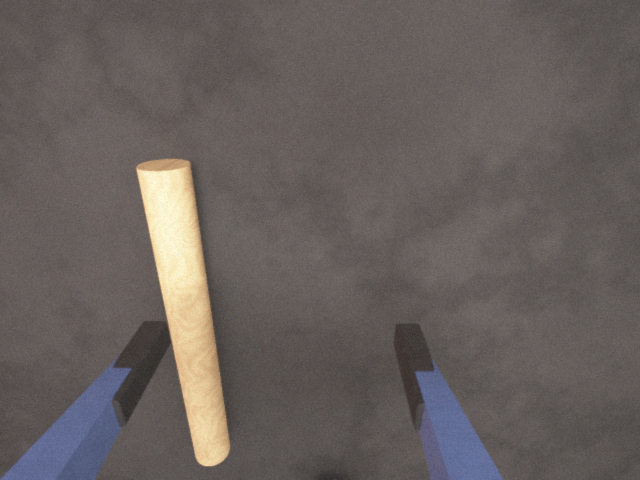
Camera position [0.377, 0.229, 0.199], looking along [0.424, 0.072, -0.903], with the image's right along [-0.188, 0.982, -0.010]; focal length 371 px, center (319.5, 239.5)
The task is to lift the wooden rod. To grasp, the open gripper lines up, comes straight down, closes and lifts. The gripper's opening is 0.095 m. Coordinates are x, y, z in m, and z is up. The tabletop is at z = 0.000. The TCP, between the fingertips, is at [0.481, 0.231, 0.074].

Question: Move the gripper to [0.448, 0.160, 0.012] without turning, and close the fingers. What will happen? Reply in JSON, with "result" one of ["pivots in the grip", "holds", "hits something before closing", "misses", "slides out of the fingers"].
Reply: {"result": "holds"}

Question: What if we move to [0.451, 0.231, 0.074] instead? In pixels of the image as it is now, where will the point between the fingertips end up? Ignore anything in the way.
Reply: [293, 271]

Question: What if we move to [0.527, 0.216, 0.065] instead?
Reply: [239, 388]

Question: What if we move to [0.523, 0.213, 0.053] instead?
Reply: [239, 363]

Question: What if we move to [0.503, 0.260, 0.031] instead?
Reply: [334, 321]
